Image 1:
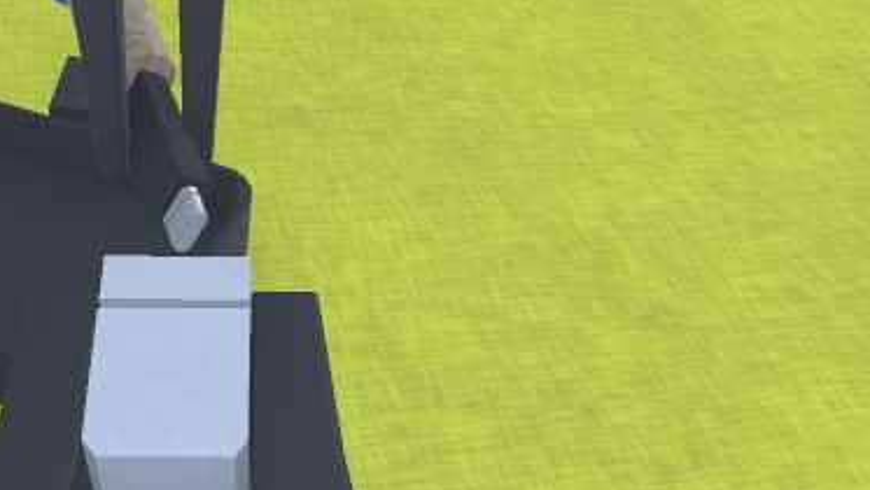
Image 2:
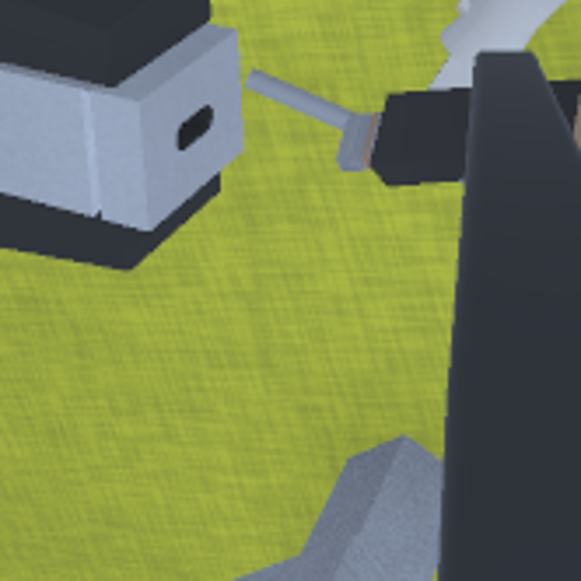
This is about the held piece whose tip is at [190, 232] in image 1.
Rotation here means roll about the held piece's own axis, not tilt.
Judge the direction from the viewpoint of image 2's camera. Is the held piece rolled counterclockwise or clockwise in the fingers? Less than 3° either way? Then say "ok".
Counterclockwise
